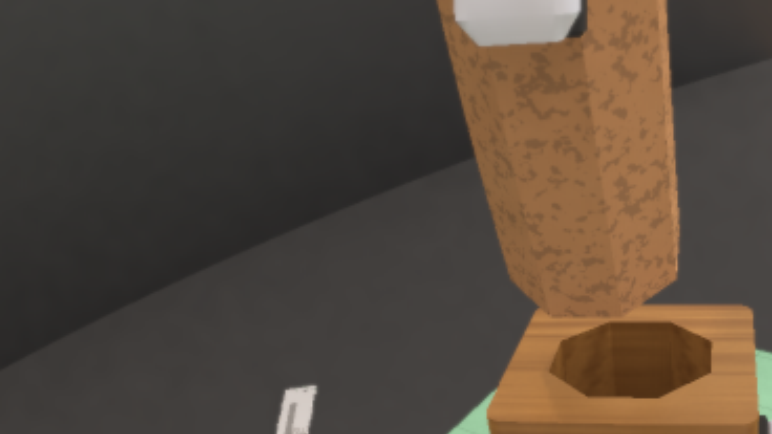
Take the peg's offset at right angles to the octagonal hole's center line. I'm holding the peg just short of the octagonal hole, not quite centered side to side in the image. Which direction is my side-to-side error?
Leftward.
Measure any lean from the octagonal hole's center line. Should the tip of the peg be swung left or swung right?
It should be swung left.
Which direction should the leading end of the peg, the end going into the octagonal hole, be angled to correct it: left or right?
left
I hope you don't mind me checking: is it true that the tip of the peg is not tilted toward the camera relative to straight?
Yes
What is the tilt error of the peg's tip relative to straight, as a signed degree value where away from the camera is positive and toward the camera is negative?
+24.0°
